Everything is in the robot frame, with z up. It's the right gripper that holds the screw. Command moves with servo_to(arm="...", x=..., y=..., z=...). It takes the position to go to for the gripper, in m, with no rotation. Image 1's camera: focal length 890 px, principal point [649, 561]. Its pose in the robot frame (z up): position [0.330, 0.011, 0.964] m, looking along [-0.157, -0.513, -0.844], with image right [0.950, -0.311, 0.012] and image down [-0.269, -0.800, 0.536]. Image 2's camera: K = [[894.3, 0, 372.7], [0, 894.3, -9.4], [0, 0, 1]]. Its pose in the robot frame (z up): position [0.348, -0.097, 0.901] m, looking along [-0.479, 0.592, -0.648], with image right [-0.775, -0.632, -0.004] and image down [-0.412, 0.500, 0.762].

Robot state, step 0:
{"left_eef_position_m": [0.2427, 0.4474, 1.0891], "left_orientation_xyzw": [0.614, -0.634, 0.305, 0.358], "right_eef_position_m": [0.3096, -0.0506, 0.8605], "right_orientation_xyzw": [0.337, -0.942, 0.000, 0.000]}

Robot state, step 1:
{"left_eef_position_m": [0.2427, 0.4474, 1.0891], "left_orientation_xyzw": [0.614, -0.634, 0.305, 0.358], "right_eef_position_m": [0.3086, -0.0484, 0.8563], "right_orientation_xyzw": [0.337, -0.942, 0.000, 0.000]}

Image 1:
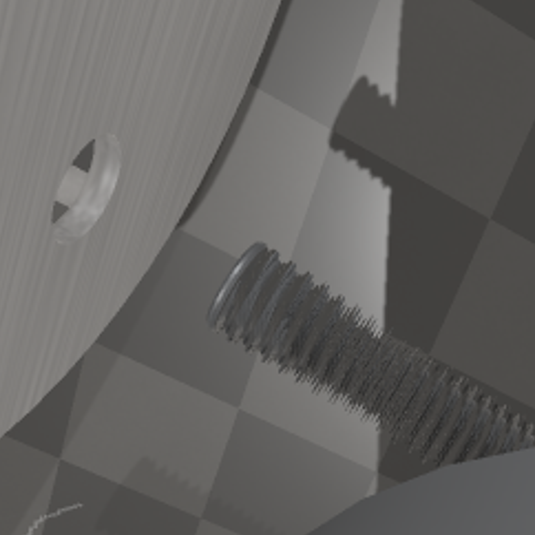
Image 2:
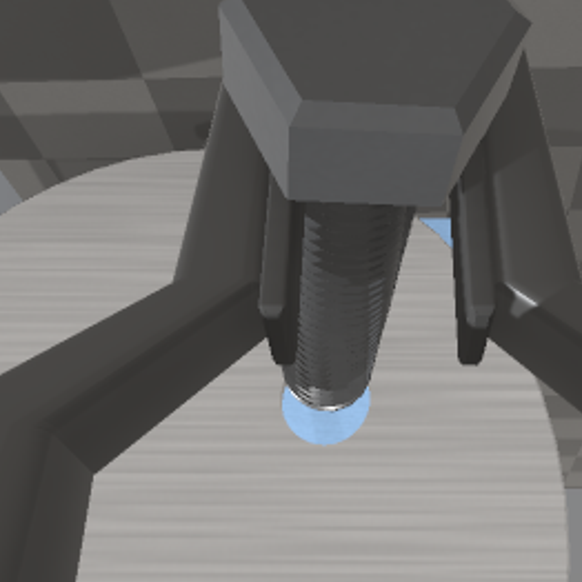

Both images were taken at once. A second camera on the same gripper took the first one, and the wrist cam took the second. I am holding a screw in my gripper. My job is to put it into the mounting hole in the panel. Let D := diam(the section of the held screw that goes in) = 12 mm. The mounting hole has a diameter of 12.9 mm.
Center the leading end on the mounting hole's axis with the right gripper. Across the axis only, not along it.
servo_to(arm="right", x=0.3093, y=-0.0478, z=0.8554)
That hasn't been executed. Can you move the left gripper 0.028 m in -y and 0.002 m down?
servo_to(arm="left", x=0.2427, y=0.4194, z=1.0871)
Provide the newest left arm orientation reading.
[0.614, -0.634, 0.305, 0.358]
